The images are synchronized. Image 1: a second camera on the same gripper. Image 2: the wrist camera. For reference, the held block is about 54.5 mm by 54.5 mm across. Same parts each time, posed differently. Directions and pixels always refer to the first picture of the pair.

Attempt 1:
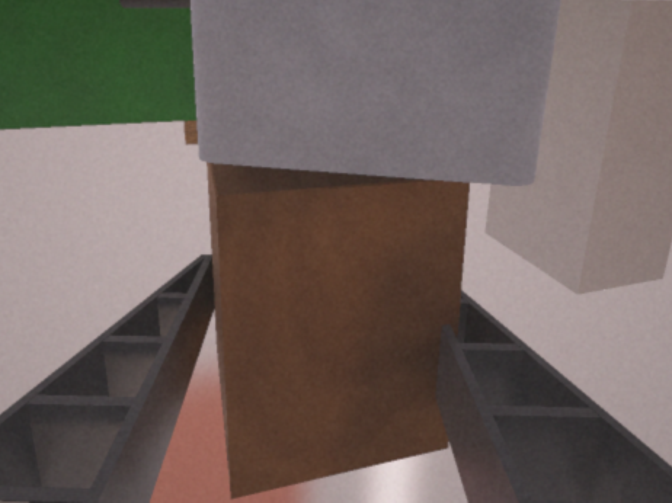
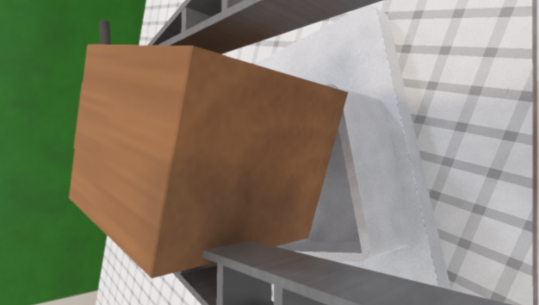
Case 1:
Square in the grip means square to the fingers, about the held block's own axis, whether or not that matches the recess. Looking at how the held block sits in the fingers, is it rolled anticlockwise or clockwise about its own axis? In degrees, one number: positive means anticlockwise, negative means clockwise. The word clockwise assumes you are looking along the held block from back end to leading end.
-15.2
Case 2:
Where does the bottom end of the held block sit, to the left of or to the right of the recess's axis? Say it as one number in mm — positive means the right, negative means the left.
-12.8
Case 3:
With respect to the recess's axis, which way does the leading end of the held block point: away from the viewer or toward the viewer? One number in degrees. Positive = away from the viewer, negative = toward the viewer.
2.0
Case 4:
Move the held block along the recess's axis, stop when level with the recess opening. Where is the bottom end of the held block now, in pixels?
[316, 132]
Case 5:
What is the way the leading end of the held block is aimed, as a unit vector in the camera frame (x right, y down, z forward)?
[0.00, -0.97, -0.23]
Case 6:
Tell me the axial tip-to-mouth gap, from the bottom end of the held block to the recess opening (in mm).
5.9 mm

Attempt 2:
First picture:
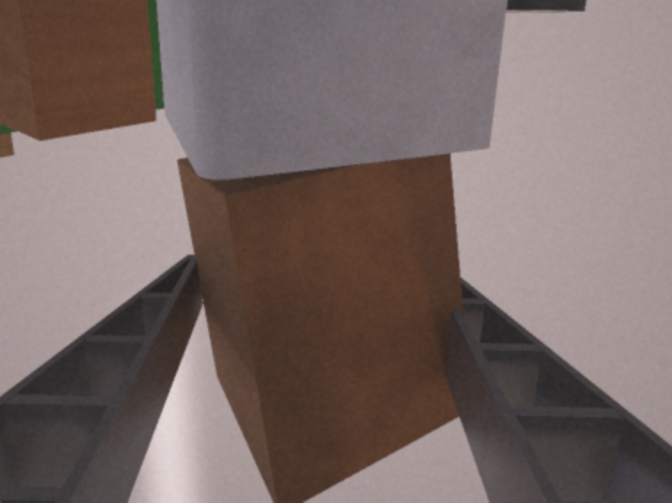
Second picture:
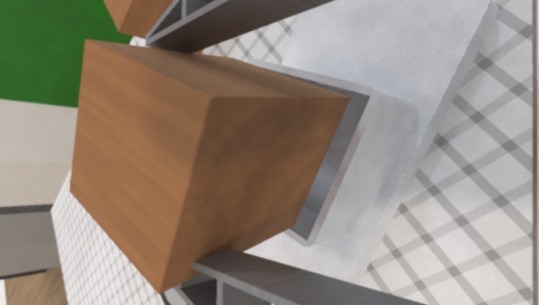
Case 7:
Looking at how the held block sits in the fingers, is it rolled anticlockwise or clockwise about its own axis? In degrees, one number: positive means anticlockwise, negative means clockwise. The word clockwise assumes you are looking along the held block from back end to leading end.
-26.1
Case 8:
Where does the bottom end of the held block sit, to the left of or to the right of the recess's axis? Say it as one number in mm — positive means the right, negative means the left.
-2.5
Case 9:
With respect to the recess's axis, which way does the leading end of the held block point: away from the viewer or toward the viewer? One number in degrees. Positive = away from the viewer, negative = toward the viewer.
5.6
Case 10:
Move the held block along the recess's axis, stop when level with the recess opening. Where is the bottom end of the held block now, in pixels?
[297, 125]
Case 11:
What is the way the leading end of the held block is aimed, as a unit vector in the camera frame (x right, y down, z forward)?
[-0.13, -0.98, -0.17]
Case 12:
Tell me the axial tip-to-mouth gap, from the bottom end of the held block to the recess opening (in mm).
6.8 mm

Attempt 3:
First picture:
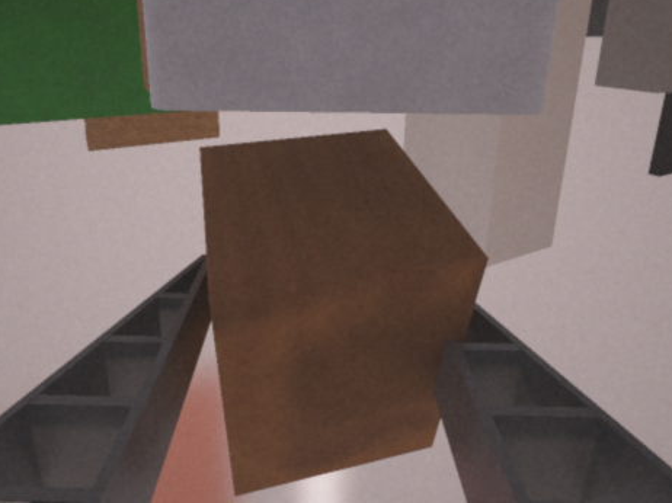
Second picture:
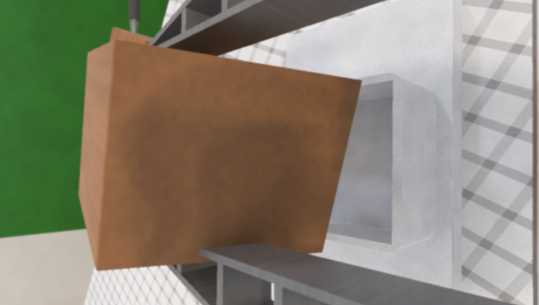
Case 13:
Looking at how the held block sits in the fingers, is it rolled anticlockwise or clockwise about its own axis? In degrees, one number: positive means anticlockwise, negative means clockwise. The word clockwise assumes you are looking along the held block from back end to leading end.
-14.2
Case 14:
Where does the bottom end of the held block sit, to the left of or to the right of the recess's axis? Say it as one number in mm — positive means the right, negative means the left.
-3.2
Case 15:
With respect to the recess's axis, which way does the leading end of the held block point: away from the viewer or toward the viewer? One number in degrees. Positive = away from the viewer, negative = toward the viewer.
-15.6
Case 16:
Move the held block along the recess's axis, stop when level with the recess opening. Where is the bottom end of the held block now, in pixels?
[323, 86]
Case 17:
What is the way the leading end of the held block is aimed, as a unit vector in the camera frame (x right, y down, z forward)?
[0.02, -0.86, -0.51]
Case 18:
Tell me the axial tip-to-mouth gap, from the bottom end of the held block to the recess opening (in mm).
25.0 mm
